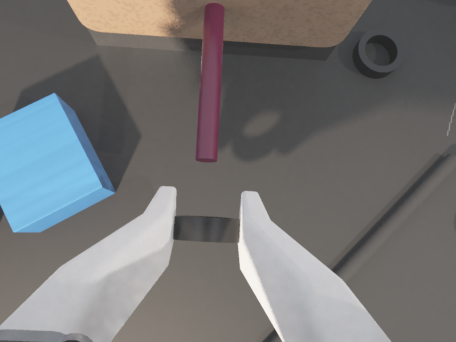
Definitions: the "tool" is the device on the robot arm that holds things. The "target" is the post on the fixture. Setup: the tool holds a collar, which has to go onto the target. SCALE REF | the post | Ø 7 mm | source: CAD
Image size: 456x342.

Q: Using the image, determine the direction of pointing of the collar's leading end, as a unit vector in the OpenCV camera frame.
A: [0.05, -0.99, 0.16]
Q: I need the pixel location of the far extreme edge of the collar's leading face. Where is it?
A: (207, 218)
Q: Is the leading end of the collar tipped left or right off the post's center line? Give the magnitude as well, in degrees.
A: 0°
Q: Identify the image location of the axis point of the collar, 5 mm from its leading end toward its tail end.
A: (206, 233)
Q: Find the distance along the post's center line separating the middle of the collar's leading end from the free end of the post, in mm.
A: 18.2 mm
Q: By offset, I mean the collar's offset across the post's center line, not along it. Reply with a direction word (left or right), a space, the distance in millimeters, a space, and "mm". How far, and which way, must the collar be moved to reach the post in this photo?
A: left 1.3 mm
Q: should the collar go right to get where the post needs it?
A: no
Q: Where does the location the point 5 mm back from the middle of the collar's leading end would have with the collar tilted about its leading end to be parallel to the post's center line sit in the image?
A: (206, 233)
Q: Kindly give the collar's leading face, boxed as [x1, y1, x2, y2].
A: [174, 215, 240, 219]
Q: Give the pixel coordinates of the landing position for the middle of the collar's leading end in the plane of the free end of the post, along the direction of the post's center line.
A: (210, 160)
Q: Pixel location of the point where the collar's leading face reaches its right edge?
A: (240, 219)
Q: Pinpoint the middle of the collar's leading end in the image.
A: (207, 217)
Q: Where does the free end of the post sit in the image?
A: (206, 160)
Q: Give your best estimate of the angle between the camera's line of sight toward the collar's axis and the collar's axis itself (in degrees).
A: 88°
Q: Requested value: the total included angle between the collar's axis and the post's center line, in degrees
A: 0°
